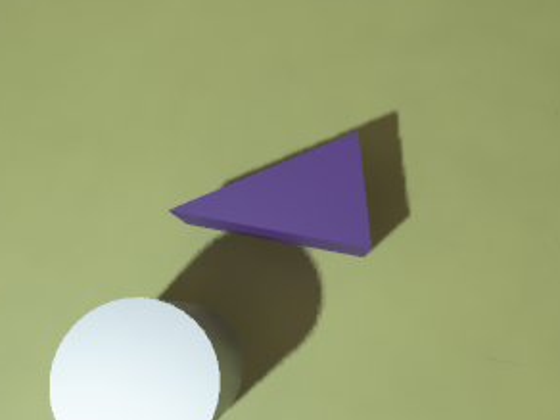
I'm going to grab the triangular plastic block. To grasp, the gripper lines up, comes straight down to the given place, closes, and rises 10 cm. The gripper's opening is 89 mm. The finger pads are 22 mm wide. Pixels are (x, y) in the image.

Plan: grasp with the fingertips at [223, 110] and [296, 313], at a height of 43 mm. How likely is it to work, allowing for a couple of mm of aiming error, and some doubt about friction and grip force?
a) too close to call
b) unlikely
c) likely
a
